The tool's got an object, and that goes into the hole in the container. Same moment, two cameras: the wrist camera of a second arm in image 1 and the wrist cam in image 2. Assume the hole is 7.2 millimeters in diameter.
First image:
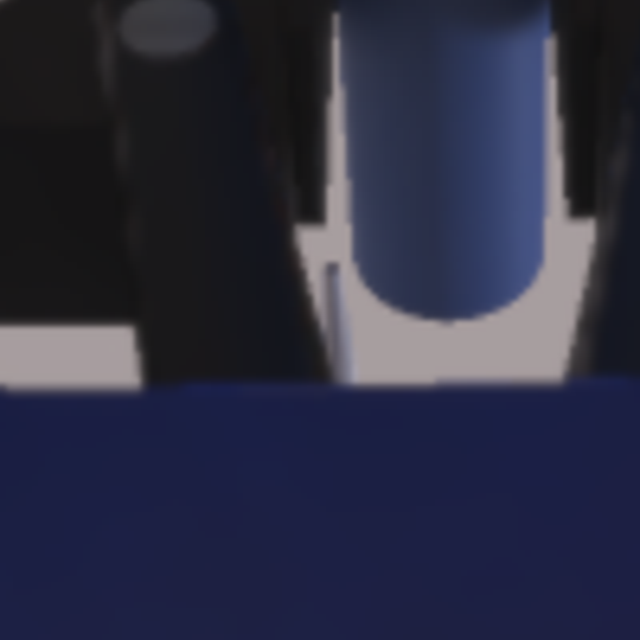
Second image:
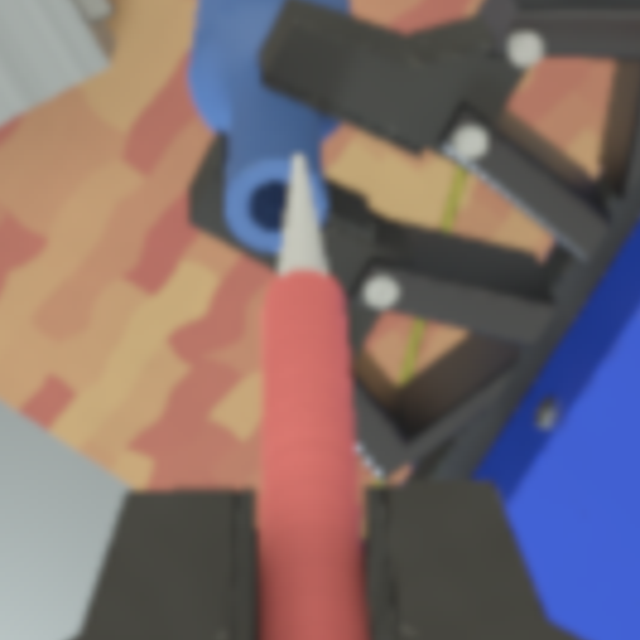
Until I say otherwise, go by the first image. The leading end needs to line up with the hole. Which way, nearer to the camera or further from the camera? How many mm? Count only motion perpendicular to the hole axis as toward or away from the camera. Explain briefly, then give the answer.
The first image: leading end at [331, 268], hole at [448, 253]
The second image: leading end at [298, 158], hole at [275, 206]
Let g be the gap along the axis, d the offset away from the first image's camera, and s the offset to the right in the first image
s ≈ -7.7 mm
In the first image it looks 0.9 mm out along the axis: 0.67 g - 0.74 d - 0.03 s = 0.9
In the second image it looks 2.8 mm across the axis (right is positive): -0.87 d - 0.49 s = 2.8
Solving: g = 2.2 mm, d = 1.1 mm
Answer: nearer, 1.1 mm
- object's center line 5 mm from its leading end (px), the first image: [335, 317]
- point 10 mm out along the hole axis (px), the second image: [275, 240]
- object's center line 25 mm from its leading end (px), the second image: [301, 244]
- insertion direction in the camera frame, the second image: [0.01, -0.62, 0.79]
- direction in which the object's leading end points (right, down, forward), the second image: [0.01, -0.62, 0.79]
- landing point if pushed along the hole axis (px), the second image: [298, 152]
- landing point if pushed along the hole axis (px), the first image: [330, 247]
